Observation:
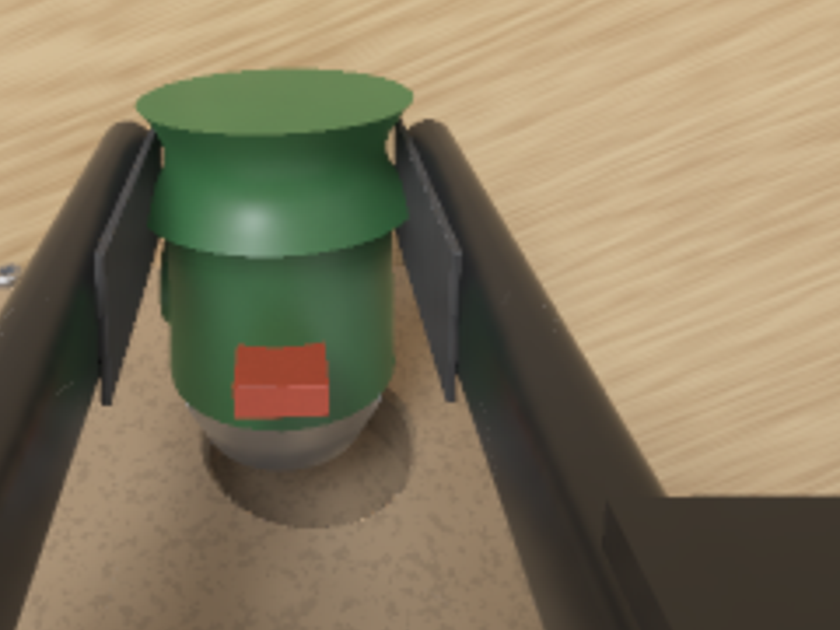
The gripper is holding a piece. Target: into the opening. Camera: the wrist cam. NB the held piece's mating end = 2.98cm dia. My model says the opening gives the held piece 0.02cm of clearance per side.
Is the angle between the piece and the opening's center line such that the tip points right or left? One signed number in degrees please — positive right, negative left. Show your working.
Tip at [284, 414]
30 mm back along its center line: [278, 220]
If it were straight, that would be at [284, 229]
The difference has a component of 6.2 px left
At about 6.83 px/mm, that's 6.2 / 6.83 = 0.9 mm
Its back end leans asin(0.9 / 30) = 2° that way, so its tip points right
Answer: +2
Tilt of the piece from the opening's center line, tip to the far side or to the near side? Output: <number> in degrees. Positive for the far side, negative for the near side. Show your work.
If it were straight, the piece would be seen about 50° from end-on
It's seen about 56° from end-on
Its back end leans 56 - 50 = 6° to the far side, so its tip points to the near side
Answer: -6
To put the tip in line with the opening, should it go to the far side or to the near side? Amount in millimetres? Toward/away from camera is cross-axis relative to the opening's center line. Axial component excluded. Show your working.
Tip at [284, 414], opening at [309, 432]
Gap along the axis ≈ 1.4 mm
Pushed straight in, it lands at [284, 422]
Its miss has a component of 9.3 px to the far side
Scale that way ≈ 5.07 px/mm
Offset = 9.3 / 5.07 = 1.8 mm
Answer: Near side, 1.8 mm
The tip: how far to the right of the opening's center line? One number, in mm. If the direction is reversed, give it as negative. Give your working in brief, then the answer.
Tip at [284, 414], opening at [309, 432]
Gap along the axis ≈ 1.4 mm
Pushed straight in, it lands at [284, 422]
Its miss has a component of 24.7 px left
Scale that way ≈ 6.68 px/mm
Offset = 24.7 / 6.68 = 3.7 mm
Answer: -3.7
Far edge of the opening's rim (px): [307, 363]
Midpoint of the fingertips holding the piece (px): [278, 170]
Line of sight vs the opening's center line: 49°
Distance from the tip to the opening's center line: 4.1 mm
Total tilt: 6°
